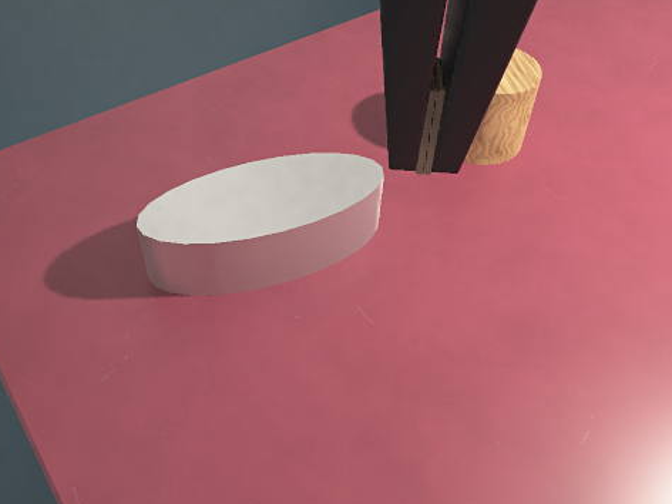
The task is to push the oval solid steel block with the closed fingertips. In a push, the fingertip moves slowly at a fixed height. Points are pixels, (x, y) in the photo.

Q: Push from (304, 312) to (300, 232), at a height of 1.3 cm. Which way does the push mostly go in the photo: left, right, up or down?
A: up

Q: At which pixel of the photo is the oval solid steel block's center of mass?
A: (266, 221)

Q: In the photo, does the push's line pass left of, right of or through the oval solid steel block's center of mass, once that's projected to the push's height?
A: Right of it

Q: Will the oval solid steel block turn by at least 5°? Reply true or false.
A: true
